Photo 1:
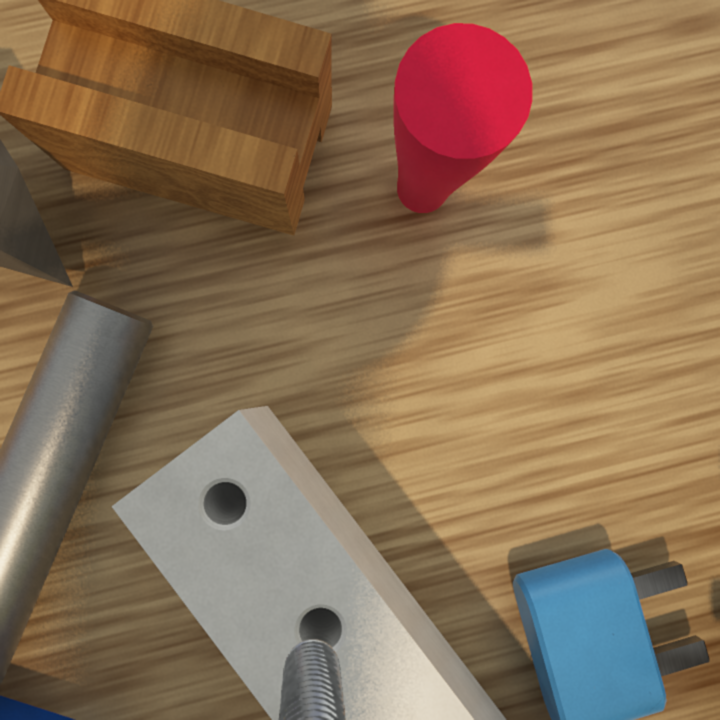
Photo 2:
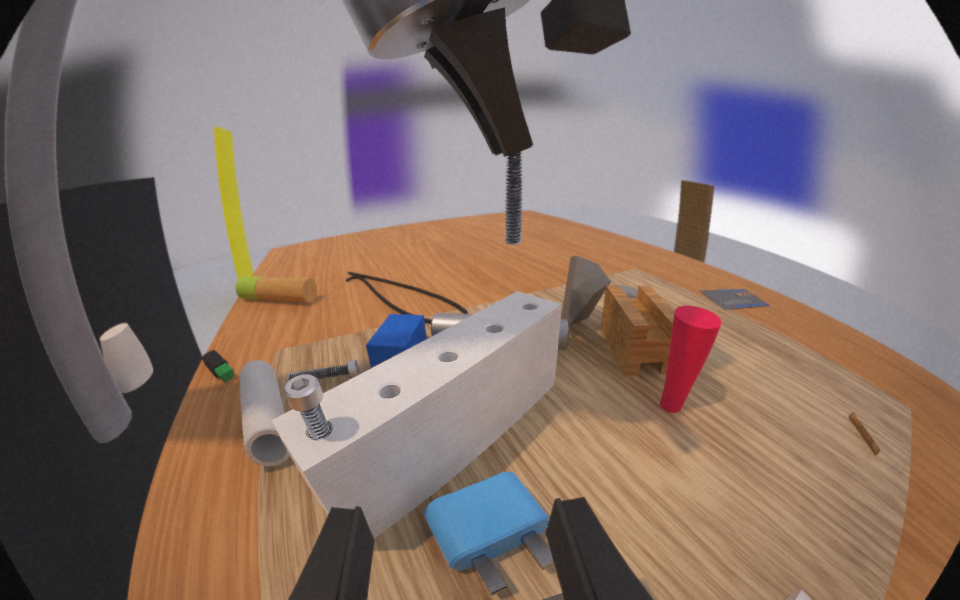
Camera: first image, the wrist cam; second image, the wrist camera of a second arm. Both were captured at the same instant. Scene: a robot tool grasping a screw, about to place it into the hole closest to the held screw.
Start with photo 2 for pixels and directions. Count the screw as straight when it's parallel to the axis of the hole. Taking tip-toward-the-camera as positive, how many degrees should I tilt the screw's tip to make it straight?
2 degrees
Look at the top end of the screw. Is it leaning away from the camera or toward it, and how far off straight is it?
Toward the camera, 2 degrees
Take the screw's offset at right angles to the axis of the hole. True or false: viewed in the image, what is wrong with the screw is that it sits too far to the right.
True
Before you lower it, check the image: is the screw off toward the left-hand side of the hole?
No
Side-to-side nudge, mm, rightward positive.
-9.6 mm
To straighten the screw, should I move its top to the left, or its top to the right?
Top to the left
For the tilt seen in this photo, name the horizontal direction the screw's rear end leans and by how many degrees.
Right, 2°
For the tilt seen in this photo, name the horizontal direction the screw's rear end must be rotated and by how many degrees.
Left, 2°
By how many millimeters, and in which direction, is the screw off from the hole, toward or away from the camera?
2.9 mm away from the camera
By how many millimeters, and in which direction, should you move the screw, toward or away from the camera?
2.9 mm toward the camera
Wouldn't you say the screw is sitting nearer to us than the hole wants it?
No
